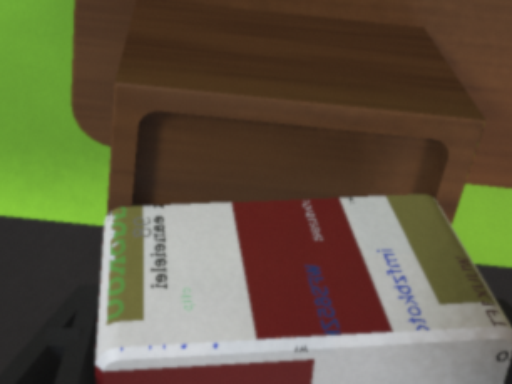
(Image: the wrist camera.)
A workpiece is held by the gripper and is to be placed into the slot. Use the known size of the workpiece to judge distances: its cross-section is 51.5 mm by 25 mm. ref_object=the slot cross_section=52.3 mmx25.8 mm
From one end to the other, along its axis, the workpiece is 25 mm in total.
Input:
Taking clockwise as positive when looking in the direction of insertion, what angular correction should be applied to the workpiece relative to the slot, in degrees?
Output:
5°
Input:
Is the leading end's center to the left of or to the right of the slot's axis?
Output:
left
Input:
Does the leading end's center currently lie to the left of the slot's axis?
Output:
yes
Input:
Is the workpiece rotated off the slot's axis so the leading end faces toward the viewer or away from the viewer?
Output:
toward
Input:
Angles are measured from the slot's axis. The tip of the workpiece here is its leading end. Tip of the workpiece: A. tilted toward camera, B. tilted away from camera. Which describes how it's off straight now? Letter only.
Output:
A
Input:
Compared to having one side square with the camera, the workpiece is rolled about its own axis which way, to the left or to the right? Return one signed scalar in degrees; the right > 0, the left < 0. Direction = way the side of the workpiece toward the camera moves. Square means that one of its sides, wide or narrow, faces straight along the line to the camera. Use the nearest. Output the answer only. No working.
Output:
+13
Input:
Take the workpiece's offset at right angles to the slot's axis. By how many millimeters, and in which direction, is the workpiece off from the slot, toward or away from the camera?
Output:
4 mm away from the camera
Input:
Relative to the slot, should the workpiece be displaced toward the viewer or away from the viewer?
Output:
Toward the viewer
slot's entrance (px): [284, 187]
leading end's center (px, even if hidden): [269, 257]
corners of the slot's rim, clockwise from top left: [139, 109], [453, 141], [417, 258], [129, 229]
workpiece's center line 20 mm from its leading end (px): [297, 376]
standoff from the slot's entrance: 12 mm
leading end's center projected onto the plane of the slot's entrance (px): [264, 207]
